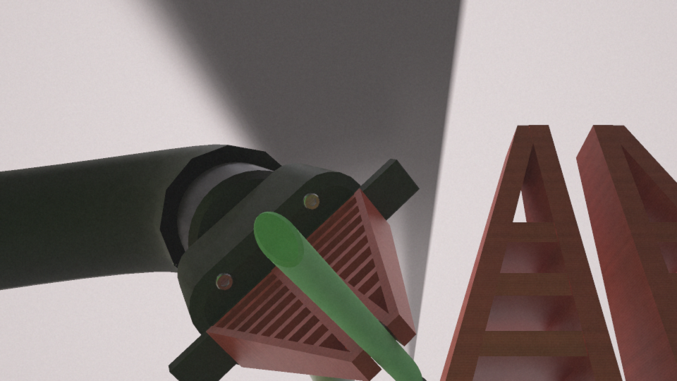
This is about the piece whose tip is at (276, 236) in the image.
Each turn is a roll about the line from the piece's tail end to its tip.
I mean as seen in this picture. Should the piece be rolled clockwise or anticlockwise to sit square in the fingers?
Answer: Anticlockwise
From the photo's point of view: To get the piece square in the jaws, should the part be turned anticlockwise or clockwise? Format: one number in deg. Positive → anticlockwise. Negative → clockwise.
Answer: 5
